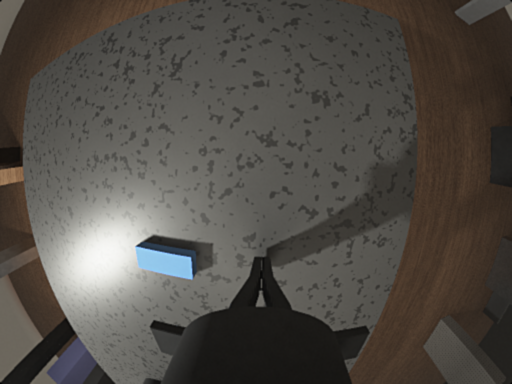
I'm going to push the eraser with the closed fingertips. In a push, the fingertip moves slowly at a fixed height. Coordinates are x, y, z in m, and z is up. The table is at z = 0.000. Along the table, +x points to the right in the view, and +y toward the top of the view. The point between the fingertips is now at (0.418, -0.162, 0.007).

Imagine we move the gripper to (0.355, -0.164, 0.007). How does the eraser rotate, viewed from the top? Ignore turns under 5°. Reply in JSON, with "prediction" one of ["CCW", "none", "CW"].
{"prediction": "none"}

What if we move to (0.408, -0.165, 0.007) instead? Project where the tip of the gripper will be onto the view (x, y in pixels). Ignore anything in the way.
(248, 269)

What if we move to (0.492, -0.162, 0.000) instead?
(344, 259)

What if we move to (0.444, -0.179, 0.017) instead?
(293, 289)

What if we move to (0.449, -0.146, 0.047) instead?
(311, 277)
